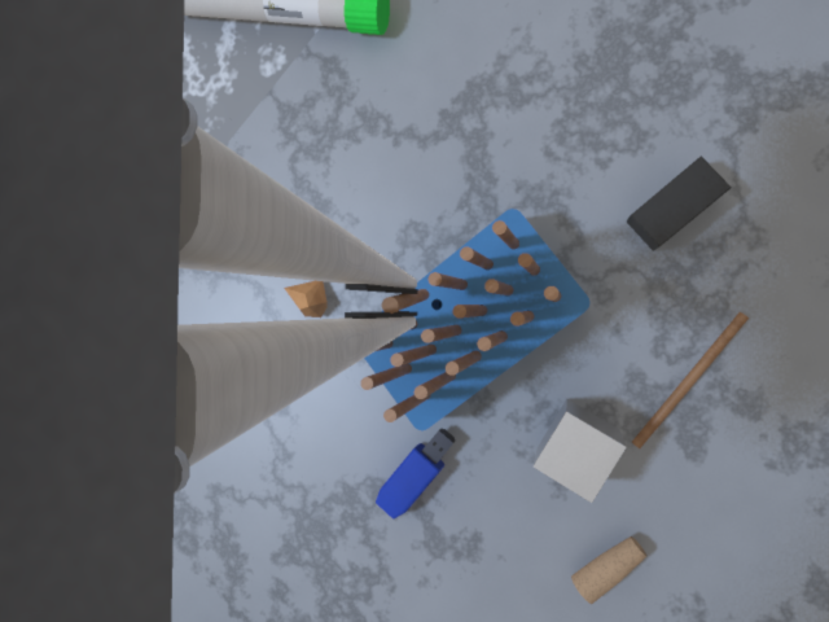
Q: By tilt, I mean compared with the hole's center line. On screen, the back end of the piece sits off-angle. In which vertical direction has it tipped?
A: Down
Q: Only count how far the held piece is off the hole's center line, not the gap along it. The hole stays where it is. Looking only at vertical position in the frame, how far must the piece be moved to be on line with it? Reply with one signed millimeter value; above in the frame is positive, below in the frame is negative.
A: -3.3 mm
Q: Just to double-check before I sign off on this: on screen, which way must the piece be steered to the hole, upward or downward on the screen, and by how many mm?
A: Downward, 3.3 mm
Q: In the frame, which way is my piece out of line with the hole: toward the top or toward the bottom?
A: top
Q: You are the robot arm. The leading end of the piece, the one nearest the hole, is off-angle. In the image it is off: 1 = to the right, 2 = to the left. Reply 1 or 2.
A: 2
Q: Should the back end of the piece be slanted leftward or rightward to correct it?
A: It should be slanted leftward.
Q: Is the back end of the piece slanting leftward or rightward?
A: It slants rightward.
